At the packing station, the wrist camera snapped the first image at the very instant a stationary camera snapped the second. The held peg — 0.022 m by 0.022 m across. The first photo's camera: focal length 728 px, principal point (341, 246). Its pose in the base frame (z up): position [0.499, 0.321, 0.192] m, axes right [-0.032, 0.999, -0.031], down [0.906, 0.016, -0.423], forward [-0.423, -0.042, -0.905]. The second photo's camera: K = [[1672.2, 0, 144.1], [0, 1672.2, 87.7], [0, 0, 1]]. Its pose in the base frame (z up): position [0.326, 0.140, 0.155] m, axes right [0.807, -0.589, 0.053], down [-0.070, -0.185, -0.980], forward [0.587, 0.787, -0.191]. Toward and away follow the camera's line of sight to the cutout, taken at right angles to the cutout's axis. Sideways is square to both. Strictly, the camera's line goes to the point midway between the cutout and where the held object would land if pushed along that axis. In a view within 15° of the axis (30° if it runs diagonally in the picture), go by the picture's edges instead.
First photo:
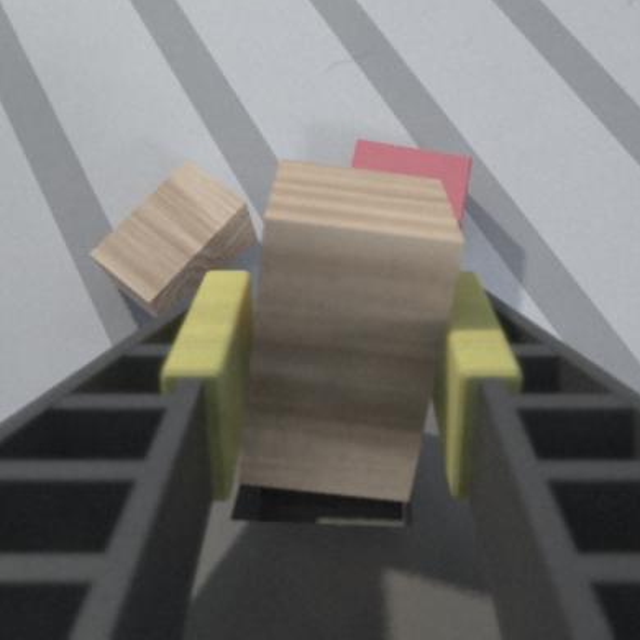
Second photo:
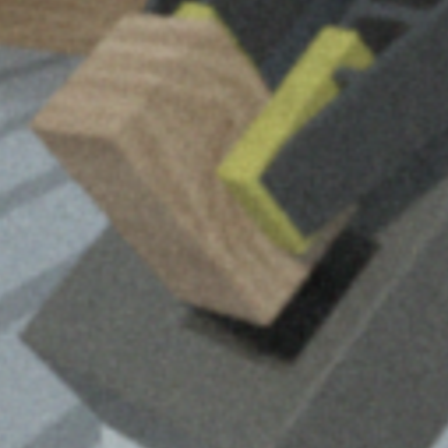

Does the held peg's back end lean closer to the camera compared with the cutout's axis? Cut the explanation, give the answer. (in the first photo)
yes

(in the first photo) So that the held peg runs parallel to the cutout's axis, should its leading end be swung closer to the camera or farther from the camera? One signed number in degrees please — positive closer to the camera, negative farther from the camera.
3

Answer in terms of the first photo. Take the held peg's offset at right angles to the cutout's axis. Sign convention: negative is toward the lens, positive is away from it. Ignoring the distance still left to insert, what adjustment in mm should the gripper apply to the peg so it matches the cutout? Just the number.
1.5

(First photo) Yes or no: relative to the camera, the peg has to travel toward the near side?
No

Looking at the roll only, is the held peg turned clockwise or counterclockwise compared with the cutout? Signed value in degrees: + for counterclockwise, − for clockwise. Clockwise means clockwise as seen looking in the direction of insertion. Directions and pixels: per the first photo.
3

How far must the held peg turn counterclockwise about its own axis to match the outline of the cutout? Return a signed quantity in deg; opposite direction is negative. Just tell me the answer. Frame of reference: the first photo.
-3

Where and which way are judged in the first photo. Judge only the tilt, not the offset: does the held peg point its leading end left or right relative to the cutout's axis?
left

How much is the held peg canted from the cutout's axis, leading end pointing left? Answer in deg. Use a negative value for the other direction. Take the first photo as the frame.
8
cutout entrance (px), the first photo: (326, 465)
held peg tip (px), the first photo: (325, 437)
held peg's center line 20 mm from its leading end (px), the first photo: (344, 314)
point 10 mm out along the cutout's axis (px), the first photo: (326, 406)
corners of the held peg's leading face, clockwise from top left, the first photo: (256, 384), (396, 400), (408, 501), (237, 483)
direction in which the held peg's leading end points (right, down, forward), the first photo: [-0.13, 0.91, 0.39]
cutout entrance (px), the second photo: (279, 285)
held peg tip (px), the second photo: (265, 253)
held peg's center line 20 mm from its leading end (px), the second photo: (187, 158)
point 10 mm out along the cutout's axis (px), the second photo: (245, 243)
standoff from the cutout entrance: 5.9 mm
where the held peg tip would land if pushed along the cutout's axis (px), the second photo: (285, 277)
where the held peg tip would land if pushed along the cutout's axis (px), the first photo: (325, 471)

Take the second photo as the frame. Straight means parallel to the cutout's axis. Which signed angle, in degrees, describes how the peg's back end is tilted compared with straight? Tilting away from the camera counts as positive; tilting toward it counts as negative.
+8°

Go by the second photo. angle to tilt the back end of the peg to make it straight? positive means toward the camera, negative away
+8°
